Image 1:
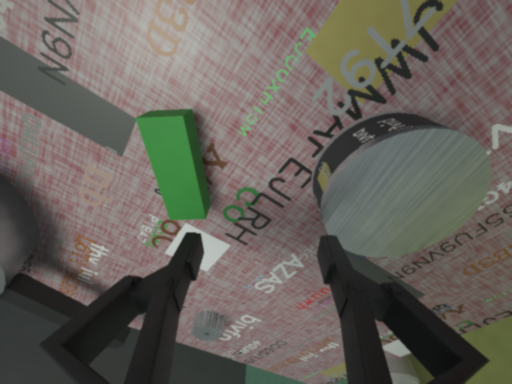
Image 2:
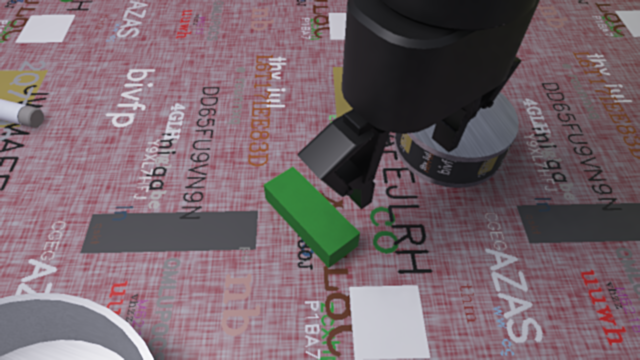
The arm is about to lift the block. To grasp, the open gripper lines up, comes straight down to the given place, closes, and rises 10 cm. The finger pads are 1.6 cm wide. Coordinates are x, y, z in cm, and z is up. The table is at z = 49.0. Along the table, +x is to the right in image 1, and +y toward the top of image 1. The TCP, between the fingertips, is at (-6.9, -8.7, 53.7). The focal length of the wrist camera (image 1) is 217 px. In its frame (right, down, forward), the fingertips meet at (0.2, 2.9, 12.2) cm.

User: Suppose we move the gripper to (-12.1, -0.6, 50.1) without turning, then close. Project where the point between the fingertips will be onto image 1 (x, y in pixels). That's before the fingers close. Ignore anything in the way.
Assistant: (160, 76)

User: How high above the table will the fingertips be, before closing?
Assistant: 1.1 cm

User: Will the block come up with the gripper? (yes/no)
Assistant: no

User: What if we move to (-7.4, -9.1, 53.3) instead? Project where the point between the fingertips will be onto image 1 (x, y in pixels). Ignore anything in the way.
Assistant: (251, 243)

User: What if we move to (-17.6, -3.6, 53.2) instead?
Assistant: (32, 153)

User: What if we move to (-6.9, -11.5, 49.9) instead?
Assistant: (260, 233)

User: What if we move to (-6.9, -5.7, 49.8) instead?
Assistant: (261, 165)

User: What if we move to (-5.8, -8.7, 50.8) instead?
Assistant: (276, 212)

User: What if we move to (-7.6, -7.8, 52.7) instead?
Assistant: (248, 220)
